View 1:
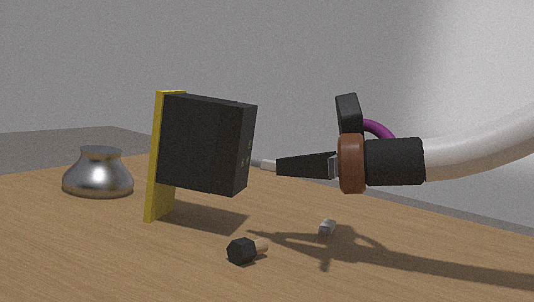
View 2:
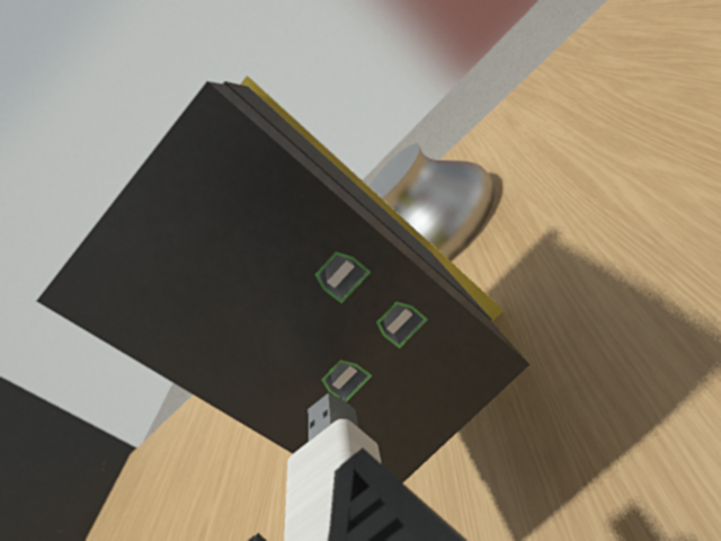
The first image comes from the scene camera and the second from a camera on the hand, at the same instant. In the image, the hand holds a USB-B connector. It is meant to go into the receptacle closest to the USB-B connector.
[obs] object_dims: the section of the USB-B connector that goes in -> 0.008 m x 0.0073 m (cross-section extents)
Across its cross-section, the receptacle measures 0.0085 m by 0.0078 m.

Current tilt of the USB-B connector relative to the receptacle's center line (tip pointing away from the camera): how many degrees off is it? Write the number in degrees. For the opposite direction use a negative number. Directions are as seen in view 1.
3

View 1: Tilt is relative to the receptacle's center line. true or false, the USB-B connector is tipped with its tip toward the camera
false

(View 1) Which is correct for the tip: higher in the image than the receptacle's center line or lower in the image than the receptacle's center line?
Higher

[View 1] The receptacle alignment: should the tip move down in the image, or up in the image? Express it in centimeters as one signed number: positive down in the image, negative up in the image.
0.26

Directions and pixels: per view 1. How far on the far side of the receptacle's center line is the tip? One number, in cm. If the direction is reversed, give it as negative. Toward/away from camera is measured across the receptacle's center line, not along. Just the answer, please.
-0.36

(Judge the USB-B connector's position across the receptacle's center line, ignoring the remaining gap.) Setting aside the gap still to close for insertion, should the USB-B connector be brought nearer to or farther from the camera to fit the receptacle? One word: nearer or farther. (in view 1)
farther

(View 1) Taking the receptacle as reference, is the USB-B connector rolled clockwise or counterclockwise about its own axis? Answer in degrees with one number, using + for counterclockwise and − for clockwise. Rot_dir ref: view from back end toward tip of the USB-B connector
-6

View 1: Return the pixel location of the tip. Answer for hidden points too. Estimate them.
x=252, y=162

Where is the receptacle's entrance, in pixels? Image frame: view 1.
x=242, y=162

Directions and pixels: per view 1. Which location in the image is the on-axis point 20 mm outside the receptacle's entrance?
x=260, y=166

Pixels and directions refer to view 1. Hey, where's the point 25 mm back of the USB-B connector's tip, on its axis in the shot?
x=274, y=166

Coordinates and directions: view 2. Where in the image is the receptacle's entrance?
x=344, y=379

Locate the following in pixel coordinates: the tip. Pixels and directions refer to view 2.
x=329, y=410

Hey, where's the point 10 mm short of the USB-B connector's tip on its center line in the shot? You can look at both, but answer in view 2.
x=332, y=444

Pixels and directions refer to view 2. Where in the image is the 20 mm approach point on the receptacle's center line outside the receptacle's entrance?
x=356, y=438

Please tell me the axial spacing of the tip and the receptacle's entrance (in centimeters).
1.09 cm

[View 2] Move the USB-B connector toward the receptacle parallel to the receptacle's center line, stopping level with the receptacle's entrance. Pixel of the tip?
x=326, y=380

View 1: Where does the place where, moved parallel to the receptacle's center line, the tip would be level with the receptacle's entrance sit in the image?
x=242, y=160
